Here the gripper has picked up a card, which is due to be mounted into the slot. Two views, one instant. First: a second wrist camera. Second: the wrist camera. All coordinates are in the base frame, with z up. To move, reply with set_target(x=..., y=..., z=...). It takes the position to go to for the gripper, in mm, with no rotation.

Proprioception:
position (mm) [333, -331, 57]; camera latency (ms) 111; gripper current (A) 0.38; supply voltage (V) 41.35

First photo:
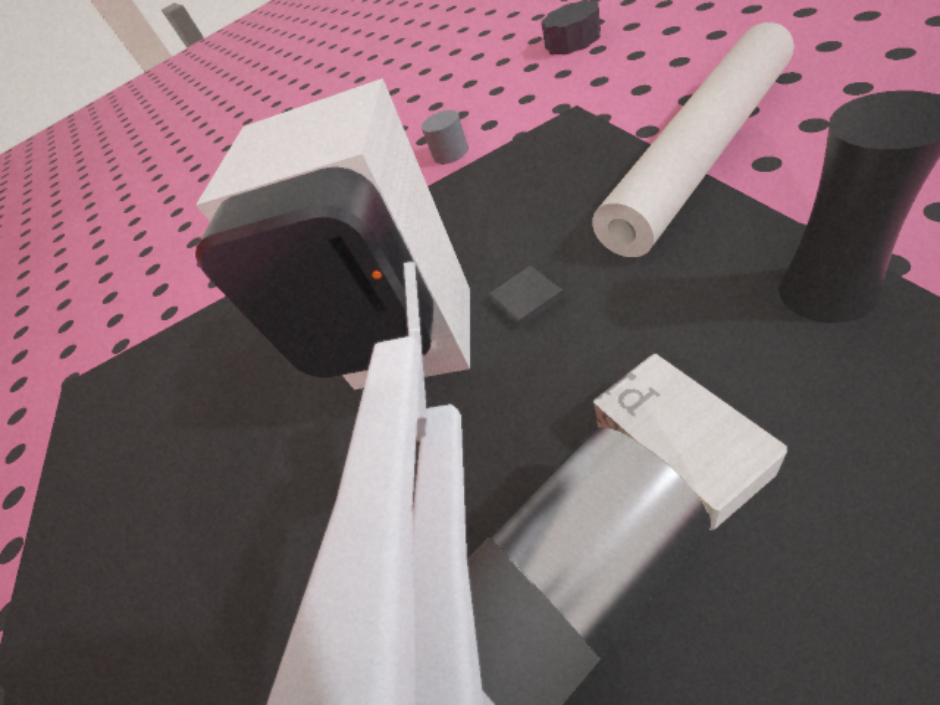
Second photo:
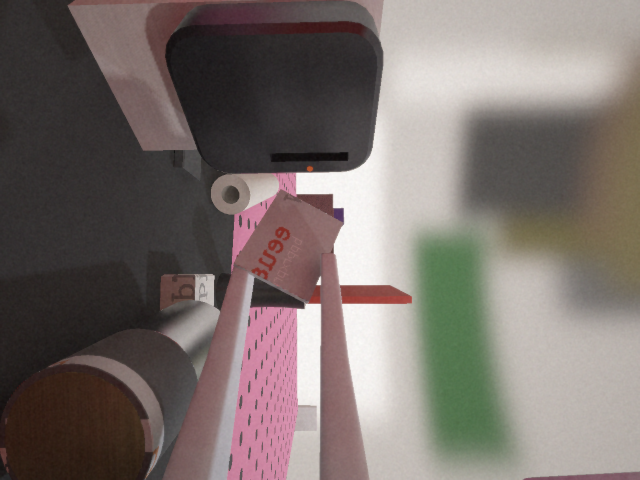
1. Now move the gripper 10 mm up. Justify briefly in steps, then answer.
Now at [333, -331, 57]
Move by [0, 0, 10]
x: 333 + 0 = 333
y: -331 + 0 = -331
z: 57 + 10 = 67
=> set_target(x=333, y=-331, z=67)
